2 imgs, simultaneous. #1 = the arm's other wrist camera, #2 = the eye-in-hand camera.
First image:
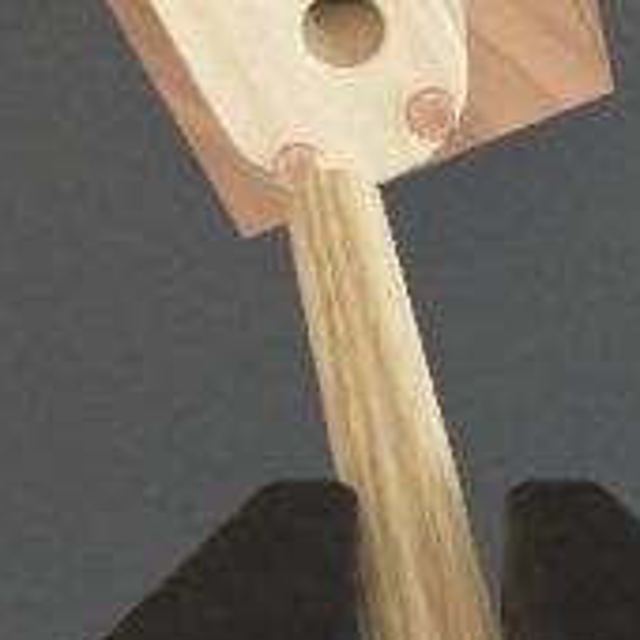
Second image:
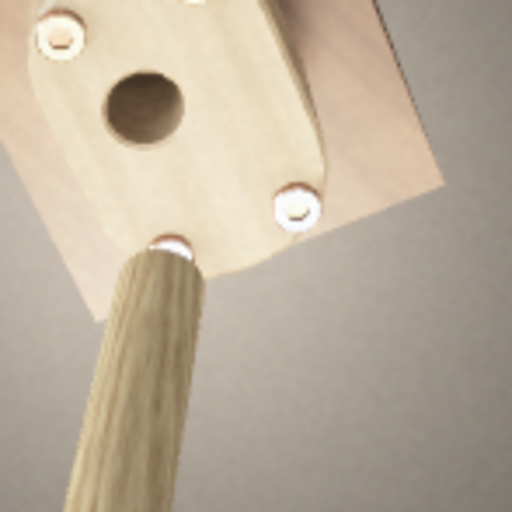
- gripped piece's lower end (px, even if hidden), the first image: (333, 206)
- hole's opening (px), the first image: (342, 32)
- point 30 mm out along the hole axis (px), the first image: (334, 184)
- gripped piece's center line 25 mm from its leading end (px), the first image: (373, 378)
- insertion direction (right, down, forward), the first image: [0.00, -0.52, 0.85]
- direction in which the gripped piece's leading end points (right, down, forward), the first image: [-0.14, -0.52, 0.84]
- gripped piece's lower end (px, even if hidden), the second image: (161, 283)
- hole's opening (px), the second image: (145, 110)
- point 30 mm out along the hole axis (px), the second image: (159, 250)
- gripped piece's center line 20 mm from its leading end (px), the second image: (137, 406)
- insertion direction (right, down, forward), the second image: [0.00, -0.52, 0.85]
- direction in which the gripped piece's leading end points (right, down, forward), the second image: [0.14, -0.51, 0.85]
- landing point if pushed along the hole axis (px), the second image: (145, 115)
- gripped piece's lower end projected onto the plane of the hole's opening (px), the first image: (342, 26)
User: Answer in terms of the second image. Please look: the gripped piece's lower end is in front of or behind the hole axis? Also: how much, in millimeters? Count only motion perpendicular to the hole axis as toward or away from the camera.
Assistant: behind, 0.7 mm
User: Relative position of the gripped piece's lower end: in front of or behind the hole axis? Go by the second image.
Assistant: behind
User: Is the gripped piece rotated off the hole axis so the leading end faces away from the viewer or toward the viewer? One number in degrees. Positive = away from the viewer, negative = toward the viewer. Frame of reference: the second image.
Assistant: +1
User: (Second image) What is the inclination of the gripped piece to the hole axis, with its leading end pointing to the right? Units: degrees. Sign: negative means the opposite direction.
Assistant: +8
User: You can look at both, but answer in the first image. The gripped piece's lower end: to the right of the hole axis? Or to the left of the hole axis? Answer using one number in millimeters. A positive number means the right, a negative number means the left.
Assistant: 0.0
